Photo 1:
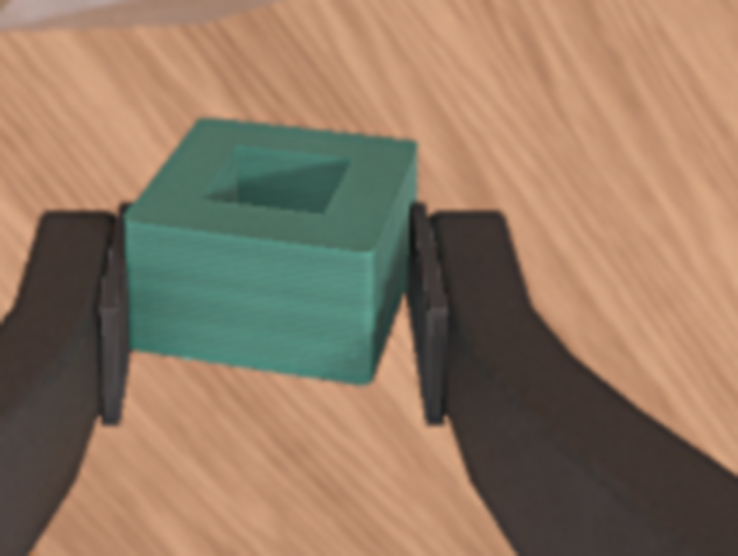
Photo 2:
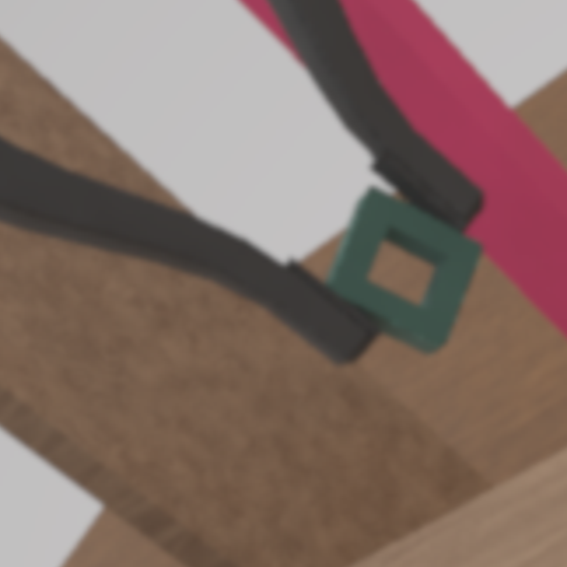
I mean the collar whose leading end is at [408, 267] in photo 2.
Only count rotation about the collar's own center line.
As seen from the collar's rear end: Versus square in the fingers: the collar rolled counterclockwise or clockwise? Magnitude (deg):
Clockwise, 15°
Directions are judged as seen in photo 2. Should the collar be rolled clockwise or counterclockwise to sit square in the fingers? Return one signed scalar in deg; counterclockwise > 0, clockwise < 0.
-15
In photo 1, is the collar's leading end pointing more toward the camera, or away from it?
Away
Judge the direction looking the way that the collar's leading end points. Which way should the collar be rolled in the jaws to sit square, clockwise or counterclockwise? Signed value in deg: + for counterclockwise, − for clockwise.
15
